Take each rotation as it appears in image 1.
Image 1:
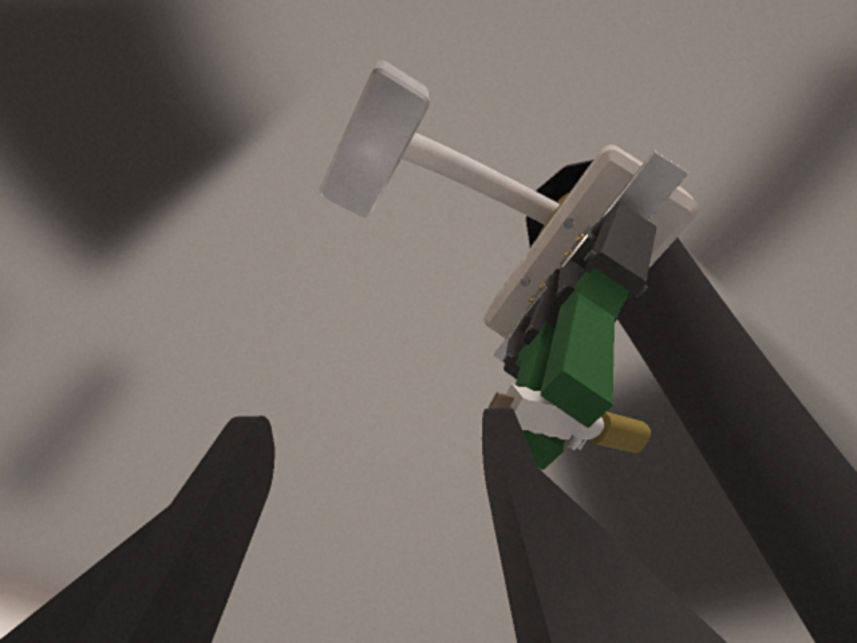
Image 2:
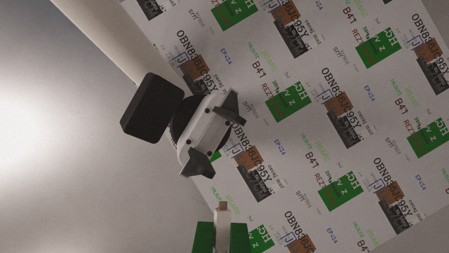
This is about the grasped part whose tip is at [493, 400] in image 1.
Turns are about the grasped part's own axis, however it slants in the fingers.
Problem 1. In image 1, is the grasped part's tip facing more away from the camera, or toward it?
Toward

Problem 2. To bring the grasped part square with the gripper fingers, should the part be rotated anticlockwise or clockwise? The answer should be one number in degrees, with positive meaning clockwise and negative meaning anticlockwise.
16
